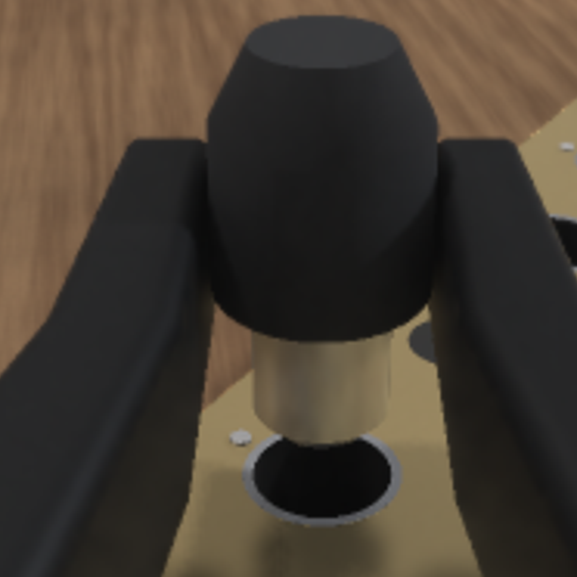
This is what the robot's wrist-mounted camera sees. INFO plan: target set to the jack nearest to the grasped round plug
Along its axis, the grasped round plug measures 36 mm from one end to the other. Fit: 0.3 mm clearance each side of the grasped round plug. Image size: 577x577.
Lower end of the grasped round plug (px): [321, 418]
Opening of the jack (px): [322, 472]
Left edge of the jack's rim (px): [253, 472]
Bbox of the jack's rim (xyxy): [253, 430, 391, 518]
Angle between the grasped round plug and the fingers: 90.0°
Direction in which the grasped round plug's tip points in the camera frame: [0.00, 0.92, 0.38]
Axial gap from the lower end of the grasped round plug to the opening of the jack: 6.5 mm
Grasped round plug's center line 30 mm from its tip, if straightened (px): [321, 112]
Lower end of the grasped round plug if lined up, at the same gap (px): [322, 413]
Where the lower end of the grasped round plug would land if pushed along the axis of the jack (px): [321, 477]

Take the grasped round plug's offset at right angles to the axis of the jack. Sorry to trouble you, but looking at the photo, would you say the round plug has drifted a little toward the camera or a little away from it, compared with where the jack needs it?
toward

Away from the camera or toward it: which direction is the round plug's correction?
Away from the camera.
